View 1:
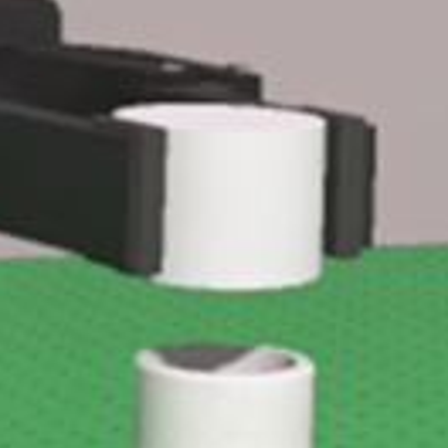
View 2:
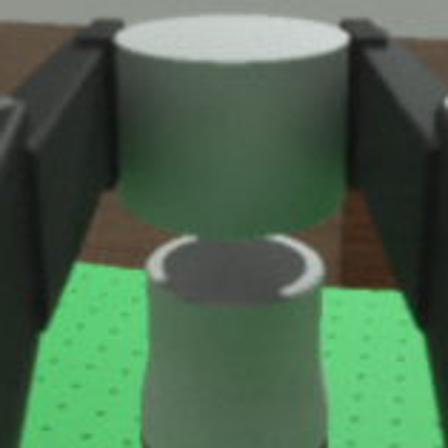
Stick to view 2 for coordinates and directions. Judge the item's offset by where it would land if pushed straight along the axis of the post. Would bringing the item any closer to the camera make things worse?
Yes
